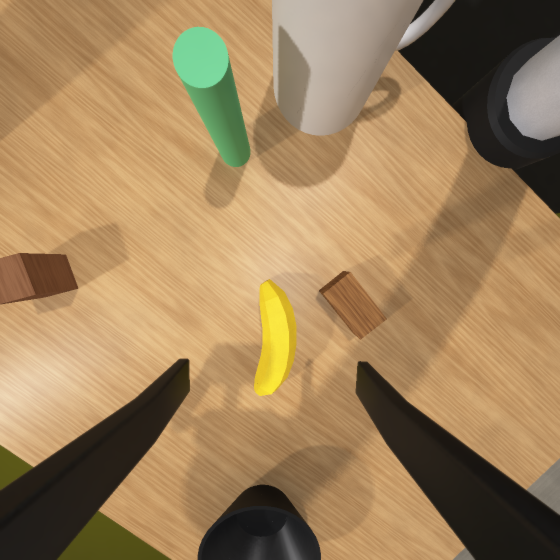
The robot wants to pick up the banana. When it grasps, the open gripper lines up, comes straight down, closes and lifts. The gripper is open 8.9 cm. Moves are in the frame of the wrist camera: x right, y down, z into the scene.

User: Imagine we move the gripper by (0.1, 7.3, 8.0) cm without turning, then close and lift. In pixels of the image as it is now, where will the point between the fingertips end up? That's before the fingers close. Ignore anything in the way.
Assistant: (277, 411)

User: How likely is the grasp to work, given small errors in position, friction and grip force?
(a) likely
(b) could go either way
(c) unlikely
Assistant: c

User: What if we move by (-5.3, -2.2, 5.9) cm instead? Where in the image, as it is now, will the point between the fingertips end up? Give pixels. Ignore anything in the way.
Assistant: (213, 316)

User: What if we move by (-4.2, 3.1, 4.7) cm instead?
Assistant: (221, 387)

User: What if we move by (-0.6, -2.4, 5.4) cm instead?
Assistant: (269, 314)

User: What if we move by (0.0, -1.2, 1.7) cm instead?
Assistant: (274, 344)
